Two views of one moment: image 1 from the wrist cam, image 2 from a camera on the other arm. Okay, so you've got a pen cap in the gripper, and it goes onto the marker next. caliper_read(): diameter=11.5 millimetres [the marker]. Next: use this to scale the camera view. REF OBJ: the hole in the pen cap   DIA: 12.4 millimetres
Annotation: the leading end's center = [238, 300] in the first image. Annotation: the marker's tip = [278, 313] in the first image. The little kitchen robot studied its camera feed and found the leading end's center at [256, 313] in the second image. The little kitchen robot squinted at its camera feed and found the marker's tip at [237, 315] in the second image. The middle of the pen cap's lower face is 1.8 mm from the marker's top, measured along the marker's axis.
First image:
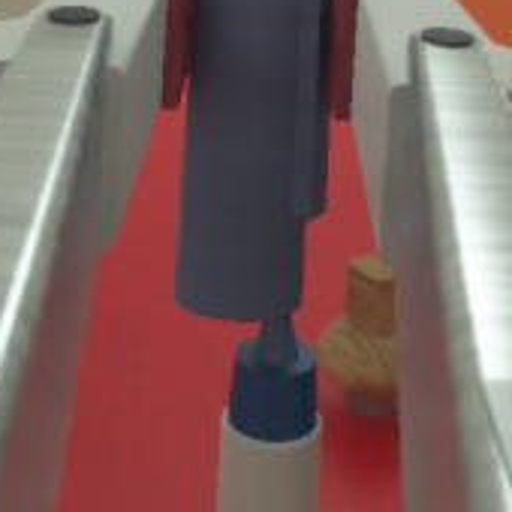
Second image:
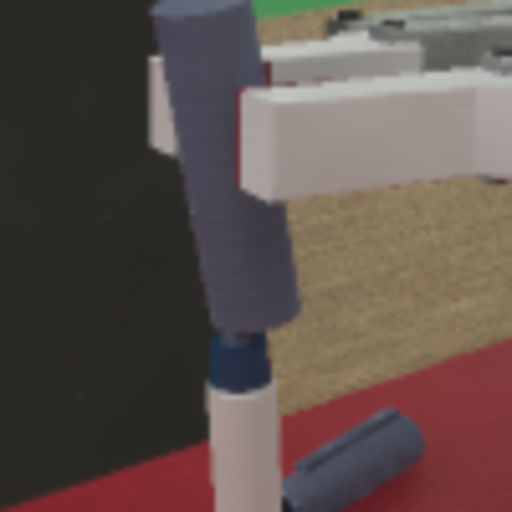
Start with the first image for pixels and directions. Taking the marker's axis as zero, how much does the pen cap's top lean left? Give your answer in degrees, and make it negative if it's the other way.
0
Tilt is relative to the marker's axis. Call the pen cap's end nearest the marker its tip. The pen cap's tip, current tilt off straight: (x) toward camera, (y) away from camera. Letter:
x
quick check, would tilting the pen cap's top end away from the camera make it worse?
yes
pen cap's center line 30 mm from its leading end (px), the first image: [252, 53]
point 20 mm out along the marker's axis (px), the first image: [287, 152]
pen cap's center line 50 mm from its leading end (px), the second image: [207, 36]
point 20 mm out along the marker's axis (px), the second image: [231, 208]
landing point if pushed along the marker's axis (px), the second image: [257, 323]
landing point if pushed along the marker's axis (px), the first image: [237, 315]
